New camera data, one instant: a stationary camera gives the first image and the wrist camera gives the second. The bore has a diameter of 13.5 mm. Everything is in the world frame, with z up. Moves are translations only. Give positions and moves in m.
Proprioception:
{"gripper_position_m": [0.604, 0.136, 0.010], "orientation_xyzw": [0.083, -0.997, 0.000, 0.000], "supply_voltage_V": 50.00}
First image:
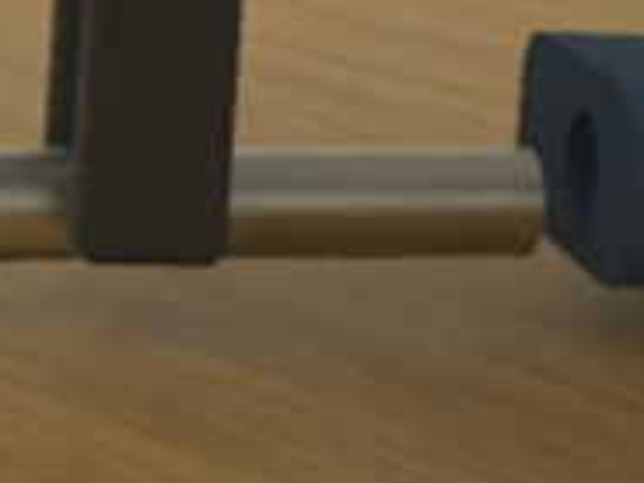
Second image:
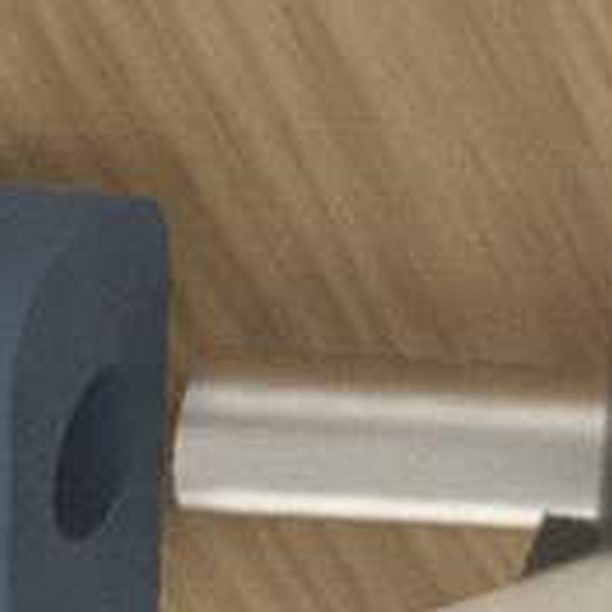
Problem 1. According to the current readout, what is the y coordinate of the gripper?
0.136
